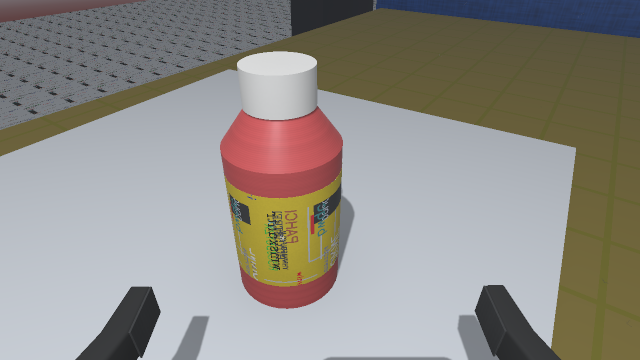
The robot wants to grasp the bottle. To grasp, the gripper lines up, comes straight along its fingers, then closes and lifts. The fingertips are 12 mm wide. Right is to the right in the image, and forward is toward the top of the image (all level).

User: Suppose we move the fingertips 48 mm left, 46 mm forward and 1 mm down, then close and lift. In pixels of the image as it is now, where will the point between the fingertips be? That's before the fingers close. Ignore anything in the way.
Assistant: (205, 210)

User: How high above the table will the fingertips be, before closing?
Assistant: 44 mm

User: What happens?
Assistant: A finger hits the bottle on the way in.

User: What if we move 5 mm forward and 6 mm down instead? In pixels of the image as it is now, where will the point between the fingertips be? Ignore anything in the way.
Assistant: (318, 298)

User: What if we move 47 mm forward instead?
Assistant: (318, 207)

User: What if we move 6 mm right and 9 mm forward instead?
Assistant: (334, 276)

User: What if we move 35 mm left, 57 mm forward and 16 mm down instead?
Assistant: (244, 221)
